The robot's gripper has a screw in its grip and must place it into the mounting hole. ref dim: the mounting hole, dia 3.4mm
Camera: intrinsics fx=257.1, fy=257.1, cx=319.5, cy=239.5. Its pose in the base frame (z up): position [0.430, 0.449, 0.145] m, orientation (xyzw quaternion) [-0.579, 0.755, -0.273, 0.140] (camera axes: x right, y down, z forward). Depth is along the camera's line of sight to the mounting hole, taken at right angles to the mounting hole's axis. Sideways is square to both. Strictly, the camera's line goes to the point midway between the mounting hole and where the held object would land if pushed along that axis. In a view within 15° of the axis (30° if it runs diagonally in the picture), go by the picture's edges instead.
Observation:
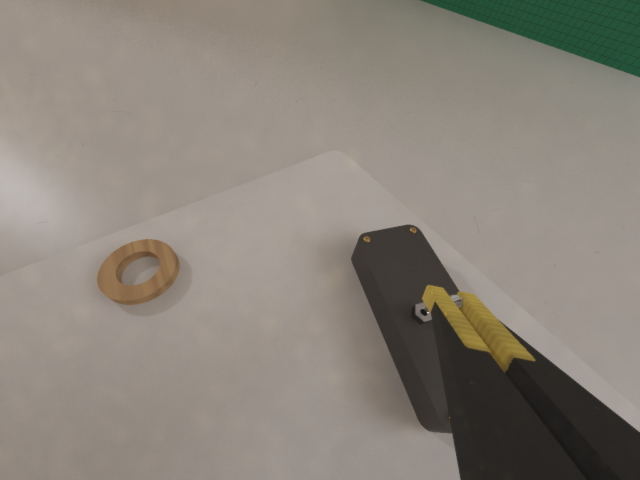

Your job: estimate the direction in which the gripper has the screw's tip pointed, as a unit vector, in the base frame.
[0.22, -0.12, -0.97]
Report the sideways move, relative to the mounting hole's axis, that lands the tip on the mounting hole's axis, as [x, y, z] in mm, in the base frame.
[0.1, -1.1, 0.0]
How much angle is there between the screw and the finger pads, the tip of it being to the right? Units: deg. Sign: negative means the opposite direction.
0
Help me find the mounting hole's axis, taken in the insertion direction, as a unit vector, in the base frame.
[0.00, 0.00, -1.00]
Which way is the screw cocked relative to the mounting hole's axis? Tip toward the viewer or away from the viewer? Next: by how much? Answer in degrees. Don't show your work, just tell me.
10 degrees away
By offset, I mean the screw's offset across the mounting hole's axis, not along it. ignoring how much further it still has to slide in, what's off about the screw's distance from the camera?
it's too close
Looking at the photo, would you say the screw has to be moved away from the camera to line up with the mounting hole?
Yes
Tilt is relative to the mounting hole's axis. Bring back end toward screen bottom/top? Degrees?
Toward screen top, 10°
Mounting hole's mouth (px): [424, 311]
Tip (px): [427, 309]
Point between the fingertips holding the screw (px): [447, 296]
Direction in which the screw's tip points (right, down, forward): [-0.05, 0.36, 0.93]
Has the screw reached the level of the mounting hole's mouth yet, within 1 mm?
No
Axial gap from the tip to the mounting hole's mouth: 4.8 mm
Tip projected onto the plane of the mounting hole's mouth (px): [422, 312]
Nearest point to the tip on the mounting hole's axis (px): [428, 308]
